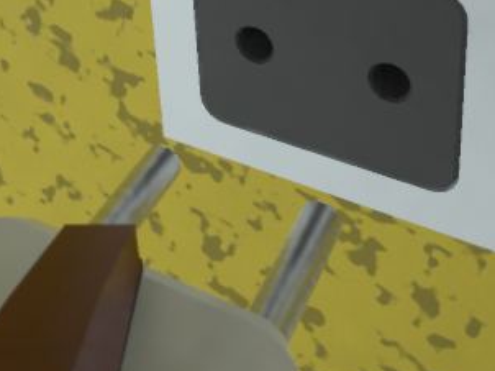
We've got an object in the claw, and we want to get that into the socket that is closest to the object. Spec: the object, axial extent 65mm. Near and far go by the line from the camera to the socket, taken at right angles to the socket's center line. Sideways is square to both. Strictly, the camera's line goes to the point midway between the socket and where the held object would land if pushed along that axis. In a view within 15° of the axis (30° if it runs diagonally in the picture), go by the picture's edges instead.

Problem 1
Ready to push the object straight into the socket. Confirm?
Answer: Yes. It's lined up and straight, so push it straight in.
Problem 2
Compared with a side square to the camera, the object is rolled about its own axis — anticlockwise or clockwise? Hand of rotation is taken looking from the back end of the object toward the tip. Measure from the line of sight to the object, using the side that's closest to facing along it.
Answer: anticlockwise
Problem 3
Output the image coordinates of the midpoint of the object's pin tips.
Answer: [242, 185]
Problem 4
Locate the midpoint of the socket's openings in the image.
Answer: [319, 63]
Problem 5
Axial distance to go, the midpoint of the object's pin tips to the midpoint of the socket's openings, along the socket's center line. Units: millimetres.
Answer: 20.9 mm
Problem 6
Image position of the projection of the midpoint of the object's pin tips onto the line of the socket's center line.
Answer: [242, 183]
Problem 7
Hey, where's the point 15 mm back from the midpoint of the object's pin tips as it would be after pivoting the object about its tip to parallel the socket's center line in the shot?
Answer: [161, 309]
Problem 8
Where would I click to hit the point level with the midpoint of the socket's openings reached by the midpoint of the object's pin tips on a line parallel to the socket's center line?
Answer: [319, 65]
